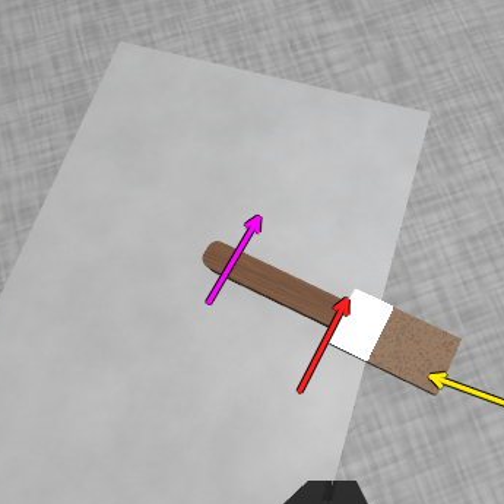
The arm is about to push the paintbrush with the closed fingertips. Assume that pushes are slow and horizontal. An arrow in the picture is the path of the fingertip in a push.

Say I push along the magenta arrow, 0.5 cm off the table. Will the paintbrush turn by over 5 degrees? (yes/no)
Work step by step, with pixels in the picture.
The push goes from (208, 302) to (258, 218).
In the picture, it goes mostly up.
The center of mass is at (342, 317).
The push's line passes left of the center of mass.
Pushing up, left of the center of mass, turns it clockwise.
Answer: yes
